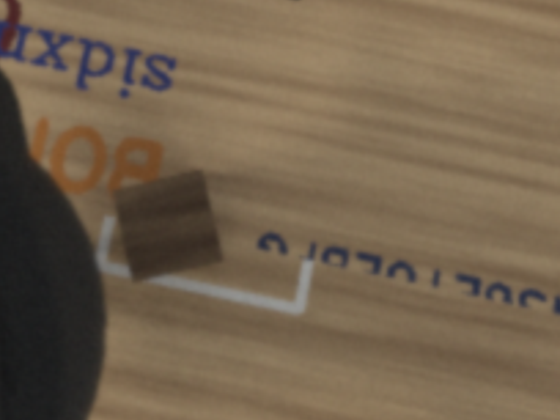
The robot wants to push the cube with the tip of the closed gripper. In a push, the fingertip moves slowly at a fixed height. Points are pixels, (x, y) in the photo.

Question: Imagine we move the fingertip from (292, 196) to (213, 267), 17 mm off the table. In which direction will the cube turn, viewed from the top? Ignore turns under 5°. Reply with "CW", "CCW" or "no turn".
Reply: CW
